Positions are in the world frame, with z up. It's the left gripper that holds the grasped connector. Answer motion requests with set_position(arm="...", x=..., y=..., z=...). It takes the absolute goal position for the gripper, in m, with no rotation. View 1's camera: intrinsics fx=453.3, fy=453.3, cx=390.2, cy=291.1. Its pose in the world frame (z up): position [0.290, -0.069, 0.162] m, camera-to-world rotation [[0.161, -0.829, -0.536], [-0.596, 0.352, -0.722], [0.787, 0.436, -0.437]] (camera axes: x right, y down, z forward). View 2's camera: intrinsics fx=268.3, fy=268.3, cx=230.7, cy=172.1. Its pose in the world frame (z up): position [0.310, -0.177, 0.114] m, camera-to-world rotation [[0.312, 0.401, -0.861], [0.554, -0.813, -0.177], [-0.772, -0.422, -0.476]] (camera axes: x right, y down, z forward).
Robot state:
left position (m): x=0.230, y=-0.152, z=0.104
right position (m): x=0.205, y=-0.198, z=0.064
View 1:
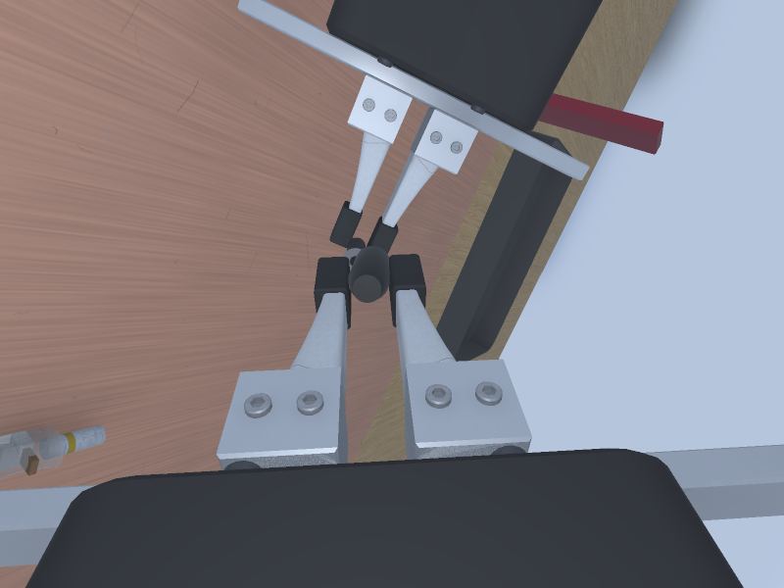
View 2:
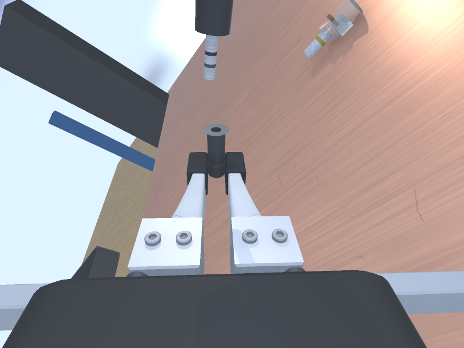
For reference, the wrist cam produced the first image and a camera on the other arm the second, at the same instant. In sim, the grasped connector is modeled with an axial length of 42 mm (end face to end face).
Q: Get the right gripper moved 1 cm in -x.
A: set_position(arm="right", x=0.195, y=-0.198, z=0.064)
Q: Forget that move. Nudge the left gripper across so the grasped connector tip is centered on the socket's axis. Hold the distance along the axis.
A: set_position(arm="left", x=0.220, y=-0.147, z=0.101)
